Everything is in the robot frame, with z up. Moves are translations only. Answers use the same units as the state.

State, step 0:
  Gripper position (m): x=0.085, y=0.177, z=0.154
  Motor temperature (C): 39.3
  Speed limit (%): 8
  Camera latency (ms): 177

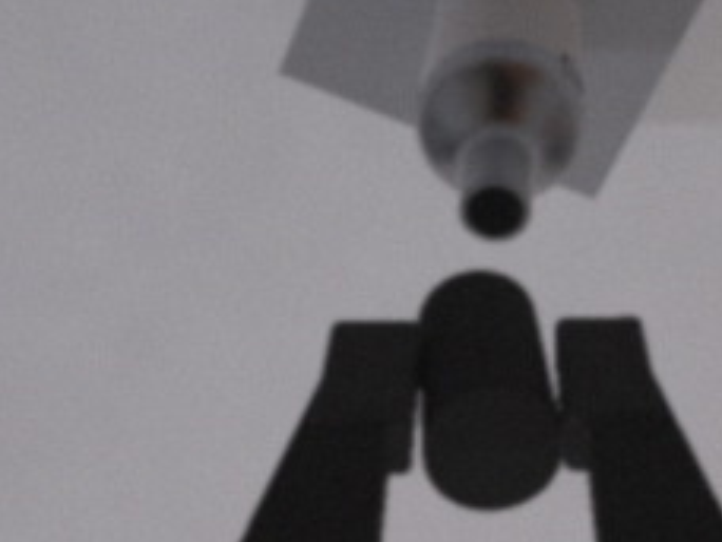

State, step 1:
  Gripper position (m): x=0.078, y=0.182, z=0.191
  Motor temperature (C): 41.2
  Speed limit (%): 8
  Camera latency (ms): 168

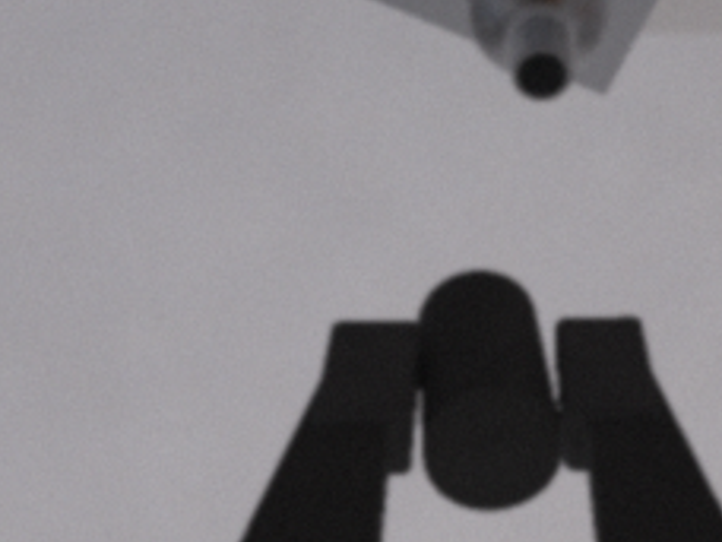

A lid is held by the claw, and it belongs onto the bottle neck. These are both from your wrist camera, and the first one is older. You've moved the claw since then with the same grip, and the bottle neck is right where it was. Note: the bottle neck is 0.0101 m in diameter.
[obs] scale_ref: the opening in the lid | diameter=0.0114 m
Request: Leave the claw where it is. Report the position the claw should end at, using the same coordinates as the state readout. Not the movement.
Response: x=0.078, y=0.182, z=0.191
